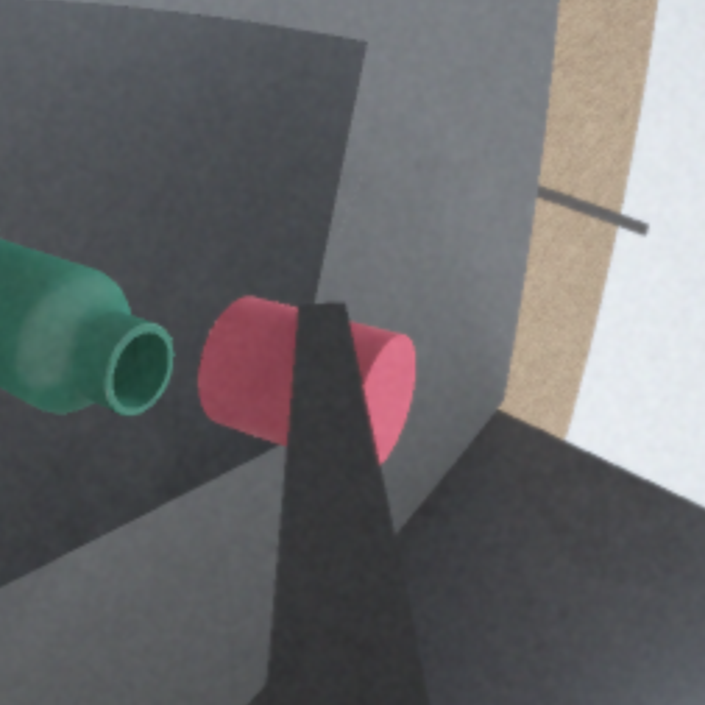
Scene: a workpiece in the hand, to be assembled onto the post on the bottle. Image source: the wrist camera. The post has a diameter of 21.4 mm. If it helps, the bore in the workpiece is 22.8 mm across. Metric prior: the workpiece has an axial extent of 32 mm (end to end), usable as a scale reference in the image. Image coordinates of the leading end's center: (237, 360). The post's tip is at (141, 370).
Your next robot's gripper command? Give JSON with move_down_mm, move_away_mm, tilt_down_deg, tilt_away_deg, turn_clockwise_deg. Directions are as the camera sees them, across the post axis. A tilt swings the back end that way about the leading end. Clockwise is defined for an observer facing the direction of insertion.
{"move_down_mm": 9.2, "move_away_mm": 6.2, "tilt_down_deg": 3, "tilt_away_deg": -2, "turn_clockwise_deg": 0}
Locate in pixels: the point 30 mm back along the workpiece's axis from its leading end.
(376, 401)
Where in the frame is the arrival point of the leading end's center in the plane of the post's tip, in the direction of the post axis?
(140, 324)
